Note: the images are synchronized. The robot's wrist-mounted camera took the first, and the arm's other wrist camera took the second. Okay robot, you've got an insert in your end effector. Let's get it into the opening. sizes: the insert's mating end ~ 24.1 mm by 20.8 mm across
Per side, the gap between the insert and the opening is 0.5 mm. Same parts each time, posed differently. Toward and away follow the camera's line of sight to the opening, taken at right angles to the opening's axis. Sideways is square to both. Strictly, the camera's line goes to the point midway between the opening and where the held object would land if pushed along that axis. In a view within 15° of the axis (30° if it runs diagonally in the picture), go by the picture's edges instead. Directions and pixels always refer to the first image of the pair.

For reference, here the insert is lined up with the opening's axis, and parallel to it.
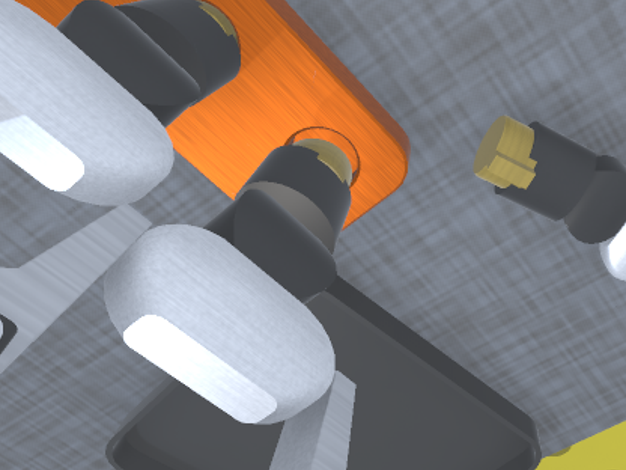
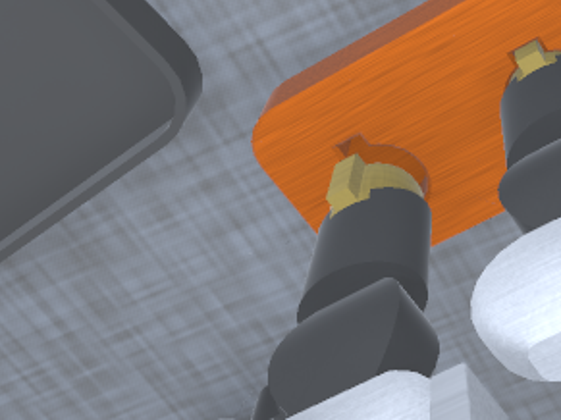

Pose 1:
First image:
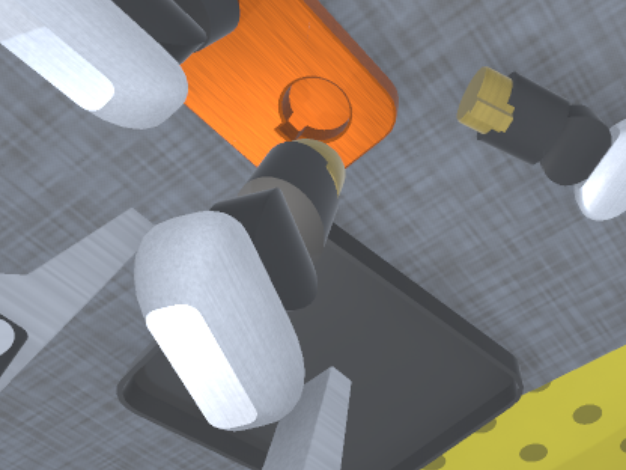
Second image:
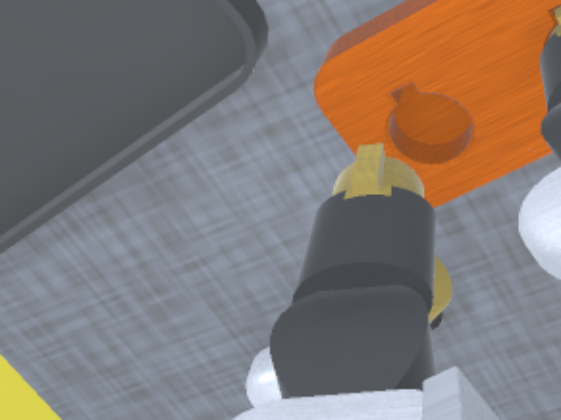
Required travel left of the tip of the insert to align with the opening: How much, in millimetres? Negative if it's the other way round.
6.8
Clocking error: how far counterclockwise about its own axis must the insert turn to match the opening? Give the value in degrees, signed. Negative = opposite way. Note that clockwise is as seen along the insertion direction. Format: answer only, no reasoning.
26
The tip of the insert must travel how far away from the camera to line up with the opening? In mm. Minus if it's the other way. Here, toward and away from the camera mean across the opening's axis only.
-7.3
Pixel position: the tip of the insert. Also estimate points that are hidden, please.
(309, 170)
